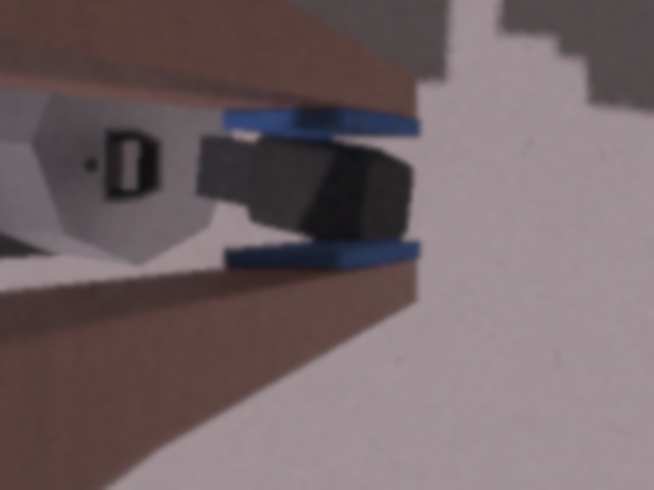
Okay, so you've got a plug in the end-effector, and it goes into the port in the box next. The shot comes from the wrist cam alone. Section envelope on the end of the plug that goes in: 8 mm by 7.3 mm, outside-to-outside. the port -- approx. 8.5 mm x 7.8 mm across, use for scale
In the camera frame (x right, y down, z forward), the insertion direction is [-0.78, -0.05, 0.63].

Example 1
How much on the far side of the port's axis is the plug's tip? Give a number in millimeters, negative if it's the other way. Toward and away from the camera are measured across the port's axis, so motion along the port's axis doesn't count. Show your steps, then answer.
Tip at (218, 165), port at (133, 165)
Gap along the axis ≈ 10.8 mm
Pushed straight in, it lands at (168, 162)
Its miss has a component of 34.4 px away from the camera
Scale that way ≈ 6.08 px/mm
Offset = 34.4 / 6.08 = 5.7 mm
=> 5.7
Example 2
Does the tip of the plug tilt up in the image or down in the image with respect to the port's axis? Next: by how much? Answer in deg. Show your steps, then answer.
Tip at (218, 165)
30 mm back along its center line: (381, 200)
If it were straight, that would be at (383, 174)
The difference has a component of 25.8 px down in the image
At about 8.53 px/mm, that's 25.8 / 8.53 = 3.0 mm
Its tail end leans asin(3.0 / 30) = 6° that way, so its tip points up in the image
=> Up, 6 deg
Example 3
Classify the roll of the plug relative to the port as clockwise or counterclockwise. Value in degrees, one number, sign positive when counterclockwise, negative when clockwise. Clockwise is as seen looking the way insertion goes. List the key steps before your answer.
Across its tip, its midline runs from (215, 194) to (221, 135)
Matched to the port, that would run from (215, 194) to (220, 135)
So it's rolled about 1° clockwise
=> -1
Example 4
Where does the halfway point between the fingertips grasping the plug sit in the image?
(370, 188)
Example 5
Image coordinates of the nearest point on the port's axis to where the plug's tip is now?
(183, 168)
